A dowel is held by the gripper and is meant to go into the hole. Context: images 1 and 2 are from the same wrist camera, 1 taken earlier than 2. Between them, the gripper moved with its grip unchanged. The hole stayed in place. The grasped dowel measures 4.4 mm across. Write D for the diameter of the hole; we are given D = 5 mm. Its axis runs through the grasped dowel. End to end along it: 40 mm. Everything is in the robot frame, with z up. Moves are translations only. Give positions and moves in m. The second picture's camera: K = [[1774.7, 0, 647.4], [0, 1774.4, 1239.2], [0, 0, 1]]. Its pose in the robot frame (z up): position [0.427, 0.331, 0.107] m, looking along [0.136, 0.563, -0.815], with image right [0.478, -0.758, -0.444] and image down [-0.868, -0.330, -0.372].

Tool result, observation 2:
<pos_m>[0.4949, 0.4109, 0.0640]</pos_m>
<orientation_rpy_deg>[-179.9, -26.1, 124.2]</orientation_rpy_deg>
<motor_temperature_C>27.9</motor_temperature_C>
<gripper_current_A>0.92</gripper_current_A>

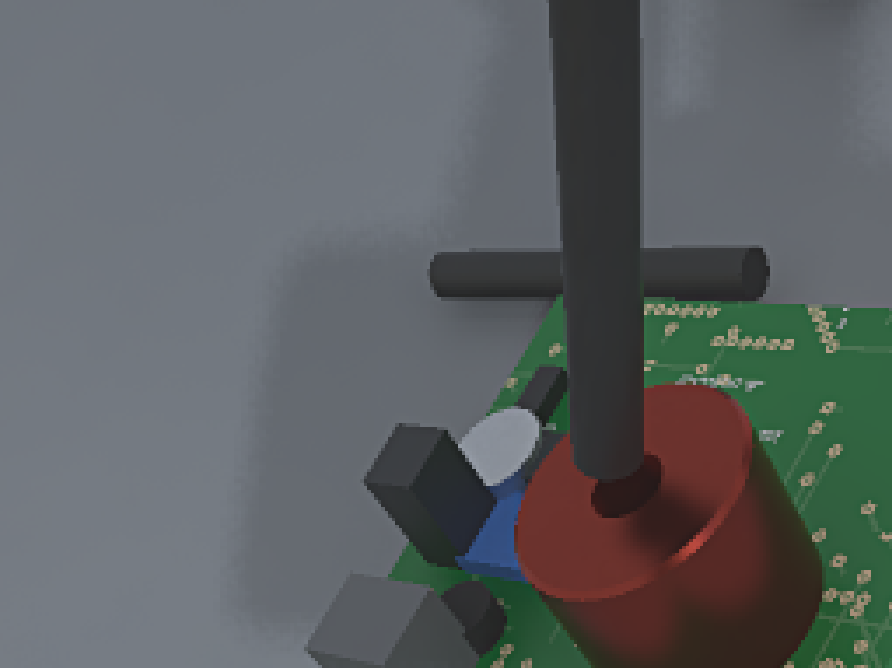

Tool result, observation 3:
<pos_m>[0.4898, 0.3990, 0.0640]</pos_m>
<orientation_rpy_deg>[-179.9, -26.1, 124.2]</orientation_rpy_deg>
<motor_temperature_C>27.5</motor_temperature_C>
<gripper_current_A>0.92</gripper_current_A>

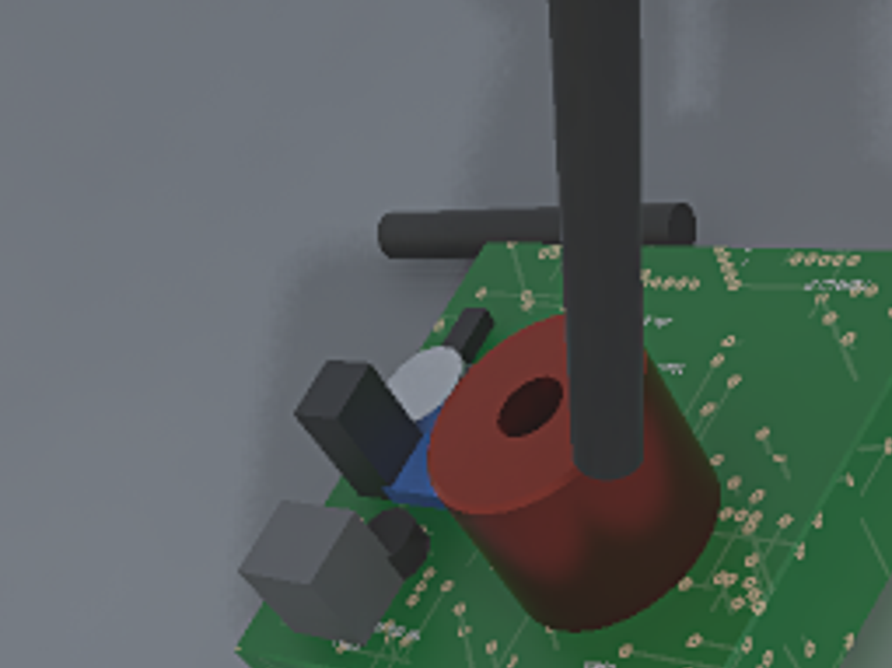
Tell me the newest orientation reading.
[-179.9, -26.1, 124.2]

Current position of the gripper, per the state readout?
[0.4898, 0.3990, 0.0640]

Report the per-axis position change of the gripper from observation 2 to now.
[-0.0051, -0.0119, 0.0000]
